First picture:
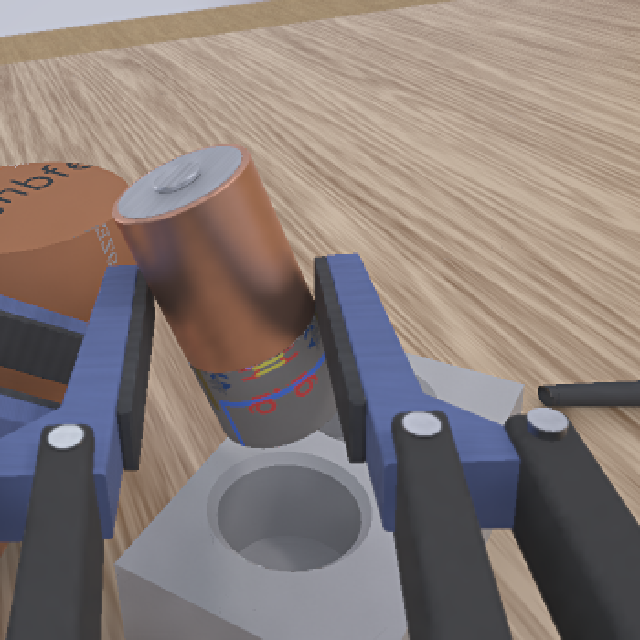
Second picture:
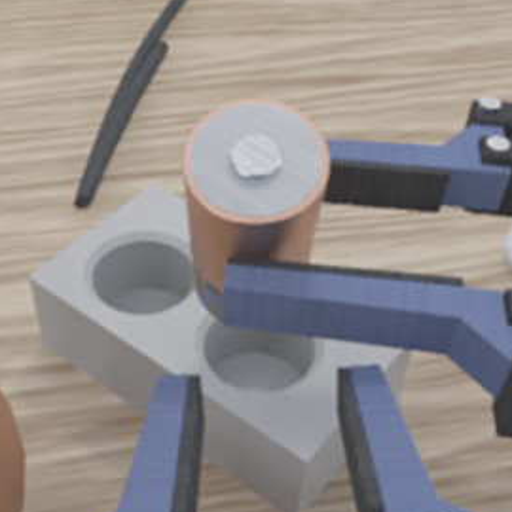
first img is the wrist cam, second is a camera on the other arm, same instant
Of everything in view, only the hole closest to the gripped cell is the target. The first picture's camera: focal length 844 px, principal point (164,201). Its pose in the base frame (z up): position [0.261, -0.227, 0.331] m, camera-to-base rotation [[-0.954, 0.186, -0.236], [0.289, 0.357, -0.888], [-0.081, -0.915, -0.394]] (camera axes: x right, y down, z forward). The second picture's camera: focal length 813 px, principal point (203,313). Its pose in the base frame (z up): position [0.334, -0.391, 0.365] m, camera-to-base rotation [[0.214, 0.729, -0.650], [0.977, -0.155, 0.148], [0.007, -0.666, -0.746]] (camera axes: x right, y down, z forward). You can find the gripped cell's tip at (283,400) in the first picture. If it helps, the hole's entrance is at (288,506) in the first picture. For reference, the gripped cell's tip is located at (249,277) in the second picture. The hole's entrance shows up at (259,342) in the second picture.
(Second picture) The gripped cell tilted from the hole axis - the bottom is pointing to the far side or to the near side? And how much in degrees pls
far side, 20°

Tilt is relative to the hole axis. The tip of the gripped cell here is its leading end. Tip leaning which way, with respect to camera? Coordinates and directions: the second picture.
Away from the camera.

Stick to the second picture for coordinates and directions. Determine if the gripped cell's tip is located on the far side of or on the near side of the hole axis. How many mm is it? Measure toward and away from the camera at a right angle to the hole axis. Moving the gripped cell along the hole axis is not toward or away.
0 mm
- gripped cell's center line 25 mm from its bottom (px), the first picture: (234,296)
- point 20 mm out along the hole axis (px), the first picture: (285,425)
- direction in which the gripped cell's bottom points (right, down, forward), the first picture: [0.41, 0.84, 0.35]
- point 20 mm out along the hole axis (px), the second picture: (264,287)
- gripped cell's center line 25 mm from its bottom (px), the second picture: (251,225)
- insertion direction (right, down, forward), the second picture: [-0.01, 0.67, 0.75]
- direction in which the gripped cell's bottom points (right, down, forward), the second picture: [0.03, 0.38, 0.93]
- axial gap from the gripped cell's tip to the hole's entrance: 23 mm
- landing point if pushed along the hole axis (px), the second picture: (244,340)
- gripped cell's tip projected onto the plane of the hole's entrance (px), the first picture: (286,492)
